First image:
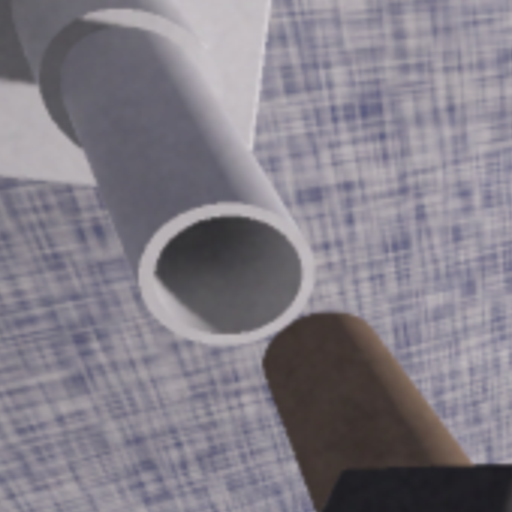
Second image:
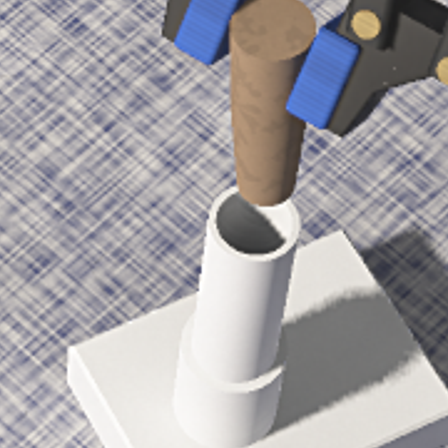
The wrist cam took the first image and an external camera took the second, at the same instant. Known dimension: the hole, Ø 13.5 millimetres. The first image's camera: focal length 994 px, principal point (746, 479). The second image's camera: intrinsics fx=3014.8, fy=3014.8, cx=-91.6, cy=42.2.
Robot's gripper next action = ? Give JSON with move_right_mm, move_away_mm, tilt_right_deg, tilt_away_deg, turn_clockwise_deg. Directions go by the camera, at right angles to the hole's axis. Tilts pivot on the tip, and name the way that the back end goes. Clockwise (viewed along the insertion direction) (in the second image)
{"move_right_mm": -0.9, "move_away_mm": 4.5, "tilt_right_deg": 4, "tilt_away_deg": -2, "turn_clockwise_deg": 0}
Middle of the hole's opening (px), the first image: (231, 277)
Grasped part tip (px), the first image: (322, 357)
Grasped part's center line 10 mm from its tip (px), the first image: (363, 431)
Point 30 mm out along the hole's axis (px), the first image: (326, 463)
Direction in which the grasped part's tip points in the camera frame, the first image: [-0.55, -0.67, 0.49]
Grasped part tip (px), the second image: (266, 182)
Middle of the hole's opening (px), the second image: (254, 222)
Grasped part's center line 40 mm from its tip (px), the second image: (272, 40)
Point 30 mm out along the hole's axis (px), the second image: (269, 129)
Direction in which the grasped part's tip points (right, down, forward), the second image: [0.07, 0.60, 0.80]
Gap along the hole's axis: 20.5 mm
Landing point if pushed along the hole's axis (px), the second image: (255, 244)
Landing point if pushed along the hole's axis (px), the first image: (257, 241)
